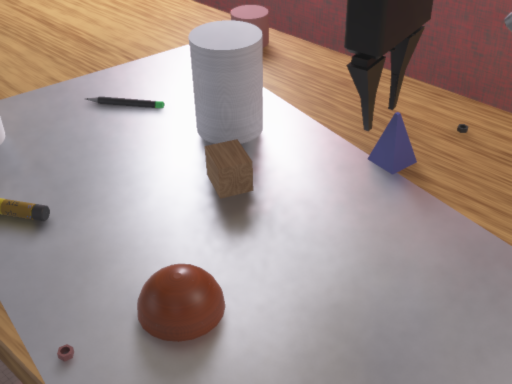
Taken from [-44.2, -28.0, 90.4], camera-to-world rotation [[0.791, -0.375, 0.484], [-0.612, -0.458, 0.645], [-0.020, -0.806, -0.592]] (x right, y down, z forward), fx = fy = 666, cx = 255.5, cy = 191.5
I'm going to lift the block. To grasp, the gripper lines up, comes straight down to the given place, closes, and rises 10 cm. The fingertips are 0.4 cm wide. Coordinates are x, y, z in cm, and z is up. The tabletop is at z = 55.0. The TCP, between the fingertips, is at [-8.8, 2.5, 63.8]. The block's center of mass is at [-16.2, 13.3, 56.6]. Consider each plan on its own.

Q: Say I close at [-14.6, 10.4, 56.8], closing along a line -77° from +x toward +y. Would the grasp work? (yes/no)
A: no

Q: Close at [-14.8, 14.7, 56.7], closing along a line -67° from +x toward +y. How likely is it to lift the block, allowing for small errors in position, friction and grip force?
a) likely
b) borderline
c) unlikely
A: c
